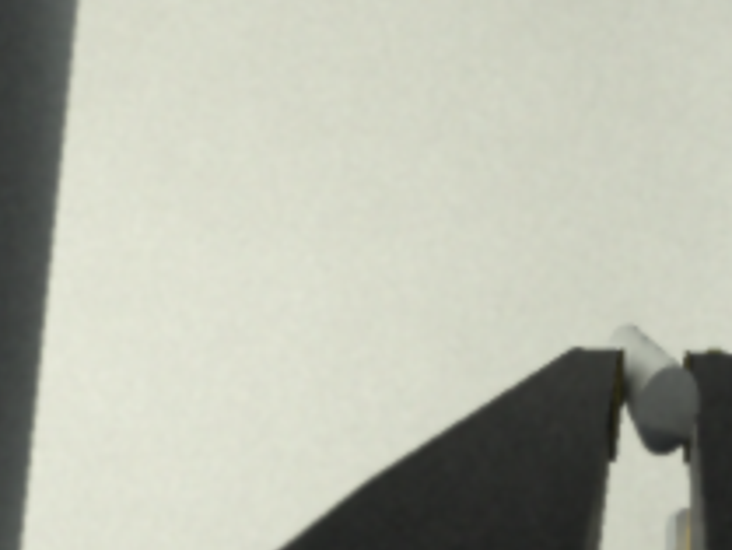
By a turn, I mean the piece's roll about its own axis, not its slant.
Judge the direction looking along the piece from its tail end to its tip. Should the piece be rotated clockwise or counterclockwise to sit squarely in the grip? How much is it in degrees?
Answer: Counterclockwise, 10°

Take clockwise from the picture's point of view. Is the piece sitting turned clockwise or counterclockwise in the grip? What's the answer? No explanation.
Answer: Clockwise

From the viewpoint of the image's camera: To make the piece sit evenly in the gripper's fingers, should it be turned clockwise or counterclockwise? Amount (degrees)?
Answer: Counterclockwise, 10°
